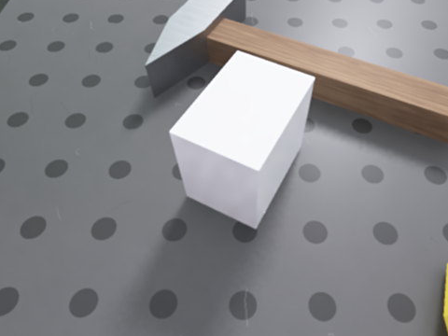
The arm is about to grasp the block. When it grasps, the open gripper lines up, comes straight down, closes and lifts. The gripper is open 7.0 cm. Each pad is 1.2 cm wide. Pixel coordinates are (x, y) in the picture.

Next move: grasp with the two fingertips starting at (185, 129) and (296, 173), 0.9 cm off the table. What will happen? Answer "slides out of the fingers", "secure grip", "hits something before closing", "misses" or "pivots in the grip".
secure grip
